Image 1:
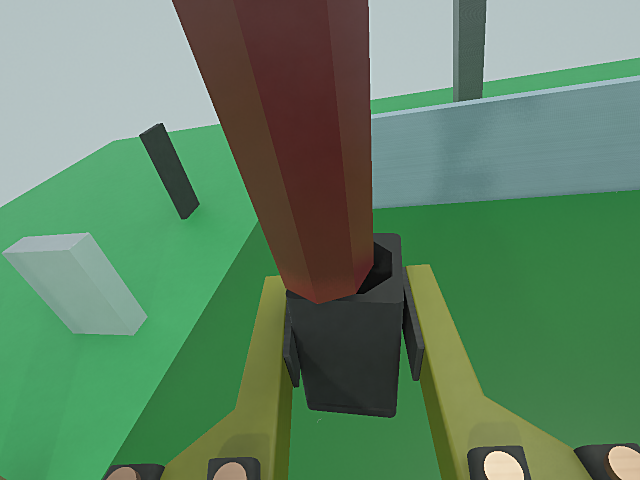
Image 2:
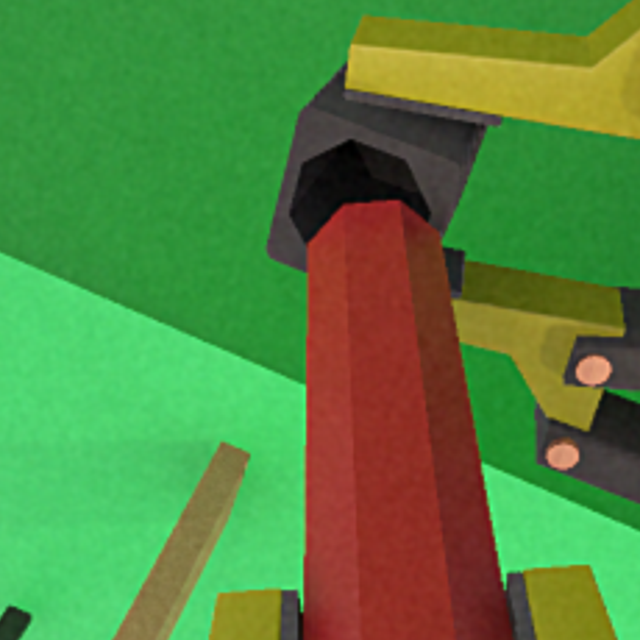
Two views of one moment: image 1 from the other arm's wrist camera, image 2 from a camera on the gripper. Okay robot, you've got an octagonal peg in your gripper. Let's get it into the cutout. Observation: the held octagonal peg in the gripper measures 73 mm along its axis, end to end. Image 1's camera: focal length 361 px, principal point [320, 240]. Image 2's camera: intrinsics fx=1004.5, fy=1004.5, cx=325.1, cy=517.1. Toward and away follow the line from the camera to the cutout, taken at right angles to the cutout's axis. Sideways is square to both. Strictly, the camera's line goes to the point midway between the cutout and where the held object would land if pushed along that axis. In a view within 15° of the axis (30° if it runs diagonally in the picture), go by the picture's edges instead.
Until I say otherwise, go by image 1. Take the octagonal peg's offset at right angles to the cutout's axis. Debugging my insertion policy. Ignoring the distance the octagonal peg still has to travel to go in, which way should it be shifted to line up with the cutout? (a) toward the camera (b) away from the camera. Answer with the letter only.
b
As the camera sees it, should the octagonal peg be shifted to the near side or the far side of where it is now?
the far side
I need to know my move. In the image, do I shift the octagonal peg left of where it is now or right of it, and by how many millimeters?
Right of it, 4.0 mm
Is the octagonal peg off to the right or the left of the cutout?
It's off to the left.
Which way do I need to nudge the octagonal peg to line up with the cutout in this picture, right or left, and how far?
Right, 4.0 mm
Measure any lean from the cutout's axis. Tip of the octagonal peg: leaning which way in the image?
Right
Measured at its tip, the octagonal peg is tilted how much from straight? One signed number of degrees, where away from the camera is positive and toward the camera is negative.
+16°
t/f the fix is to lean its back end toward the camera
false
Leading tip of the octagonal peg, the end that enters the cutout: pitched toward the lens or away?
Away
